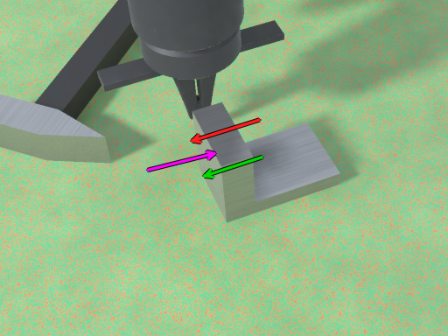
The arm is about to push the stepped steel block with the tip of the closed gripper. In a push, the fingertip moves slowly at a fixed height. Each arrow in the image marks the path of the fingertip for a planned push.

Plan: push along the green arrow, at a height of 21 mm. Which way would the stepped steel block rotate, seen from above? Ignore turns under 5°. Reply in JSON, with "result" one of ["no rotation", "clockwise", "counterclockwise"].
{"result": "no rotation"}
